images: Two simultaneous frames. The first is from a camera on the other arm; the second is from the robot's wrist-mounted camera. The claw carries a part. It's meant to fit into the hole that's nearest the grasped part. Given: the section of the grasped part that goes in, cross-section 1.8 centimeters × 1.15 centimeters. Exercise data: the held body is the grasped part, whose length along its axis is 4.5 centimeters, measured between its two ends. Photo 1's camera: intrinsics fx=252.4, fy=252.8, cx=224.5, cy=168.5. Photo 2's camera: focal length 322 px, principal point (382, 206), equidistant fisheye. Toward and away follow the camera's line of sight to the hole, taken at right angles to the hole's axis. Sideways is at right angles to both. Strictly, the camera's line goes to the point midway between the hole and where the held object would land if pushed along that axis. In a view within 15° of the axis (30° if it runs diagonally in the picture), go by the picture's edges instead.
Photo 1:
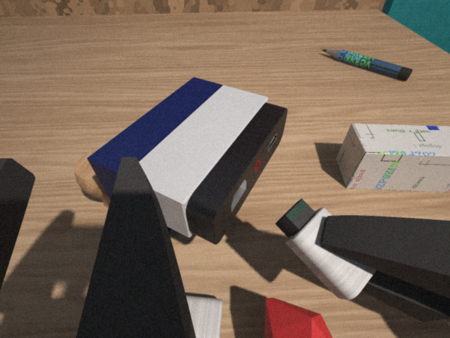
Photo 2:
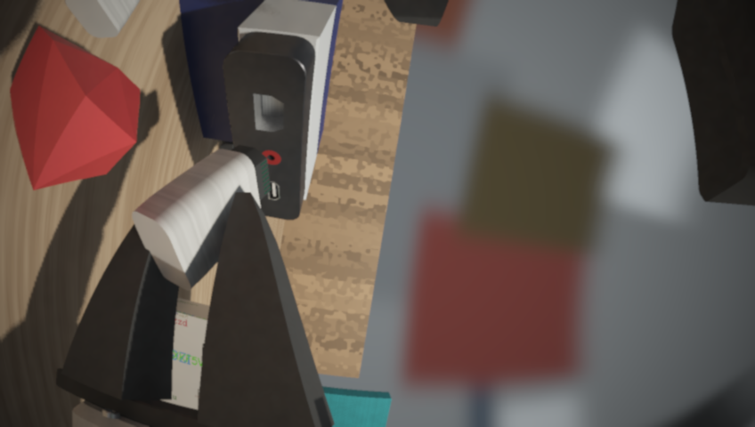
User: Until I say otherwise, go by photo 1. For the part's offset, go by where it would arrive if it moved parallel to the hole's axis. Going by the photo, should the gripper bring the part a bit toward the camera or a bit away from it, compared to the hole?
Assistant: A bit away from the camera, 2.5 mm.

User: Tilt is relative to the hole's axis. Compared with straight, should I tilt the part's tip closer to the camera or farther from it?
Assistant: Farther from the camera.

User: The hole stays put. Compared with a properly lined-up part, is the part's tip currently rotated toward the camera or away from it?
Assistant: The tip is rotated 6.5° toward the camera.

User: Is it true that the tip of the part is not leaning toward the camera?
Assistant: No

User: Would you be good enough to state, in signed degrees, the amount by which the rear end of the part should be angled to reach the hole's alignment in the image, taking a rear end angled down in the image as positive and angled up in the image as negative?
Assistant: -24.1°

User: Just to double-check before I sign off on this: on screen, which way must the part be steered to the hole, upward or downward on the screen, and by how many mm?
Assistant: Downward, 2.7 mm
